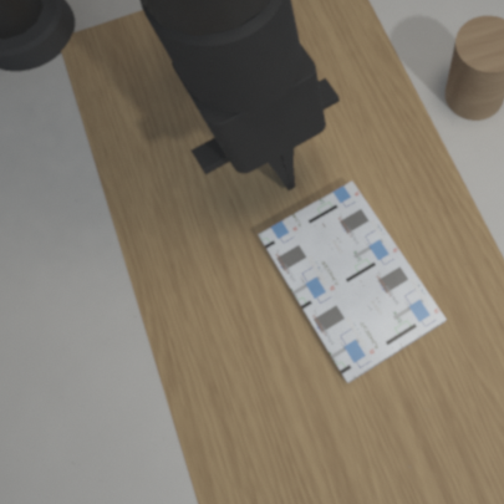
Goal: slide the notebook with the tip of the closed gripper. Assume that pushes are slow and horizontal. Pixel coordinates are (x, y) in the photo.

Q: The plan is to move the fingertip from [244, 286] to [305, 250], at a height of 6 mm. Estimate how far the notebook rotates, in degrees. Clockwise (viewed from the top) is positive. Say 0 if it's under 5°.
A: 15
